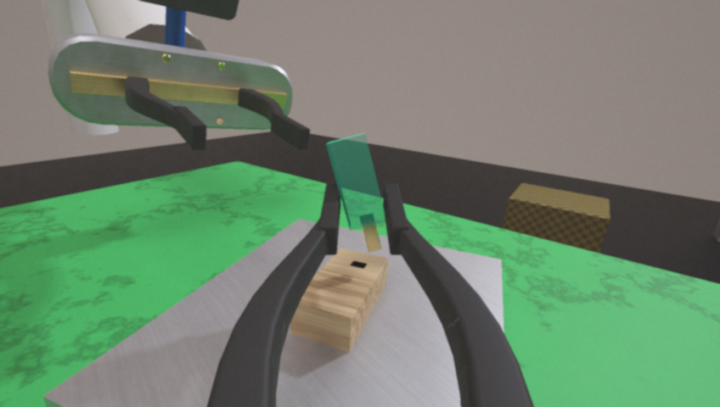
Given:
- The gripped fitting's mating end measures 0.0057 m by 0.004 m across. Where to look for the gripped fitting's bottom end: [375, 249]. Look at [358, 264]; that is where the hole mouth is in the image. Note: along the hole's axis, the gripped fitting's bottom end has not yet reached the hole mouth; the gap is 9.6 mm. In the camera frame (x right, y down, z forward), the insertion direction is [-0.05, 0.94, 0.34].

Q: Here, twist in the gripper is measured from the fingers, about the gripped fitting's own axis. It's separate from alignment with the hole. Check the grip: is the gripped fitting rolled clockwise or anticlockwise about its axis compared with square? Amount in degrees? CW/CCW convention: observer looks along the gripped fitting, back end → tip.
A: Unclear from this view: probably between 8.0 degrees clockwise and 27.0 degrees anticlockwise. I'd look again from closer, or from another side.
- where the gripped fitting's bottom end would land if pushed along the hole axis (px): [373, 269]
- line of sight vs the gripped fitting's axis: 69.2 degrees

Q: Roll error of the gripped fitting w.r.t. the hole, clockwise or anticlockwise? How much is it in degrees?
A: Unclear from this view: probably between 6.0 degrees clockwise and 28.0 degrees anticlockwise. I'd look again from closer, or from another side.
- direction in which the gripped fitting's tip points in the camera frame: [0.25, 0.94, 0.22]
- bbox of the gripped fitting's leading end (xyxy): [368, 246, 382, 252]

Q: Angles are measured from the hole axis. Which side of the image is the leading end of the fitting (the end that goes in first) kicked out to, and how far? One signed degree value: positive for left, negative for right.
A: -17.7°

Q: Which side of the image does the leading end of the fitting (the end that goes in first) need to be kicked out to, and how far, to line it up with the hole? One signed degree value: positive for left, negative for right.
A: 17.7°

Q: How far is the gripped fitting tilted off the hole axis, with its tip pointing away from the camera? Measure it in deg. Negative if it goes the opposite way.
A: -5.8

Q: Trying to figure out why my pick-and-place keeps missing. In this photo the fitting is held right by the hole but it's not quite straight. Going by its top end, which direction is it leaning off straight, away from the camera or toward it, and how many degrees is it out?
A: Away from the camera, 5.8°
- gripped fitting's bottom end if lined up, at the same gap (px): [359, 244]
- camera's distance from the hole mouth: 15.6 cm
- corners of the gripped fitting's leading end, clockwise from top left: [368, 249], [381, 246], [382, 249], [368, 252]

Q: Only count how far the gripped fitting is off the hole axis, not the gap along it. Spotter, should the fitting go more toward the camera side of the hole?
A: No
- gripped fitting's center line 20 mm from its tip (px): [363, 204]

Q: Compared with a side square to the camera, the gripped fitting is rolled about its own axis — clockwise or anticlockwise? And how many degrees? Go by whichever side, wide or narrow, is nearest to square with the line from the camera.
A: Unclear from this view: somewhere between 29.0 degrees clockwise and 6.0 degrees anticlockwise. I'd look again from closer, or from another side.
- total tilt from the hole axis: 18.6 degrees
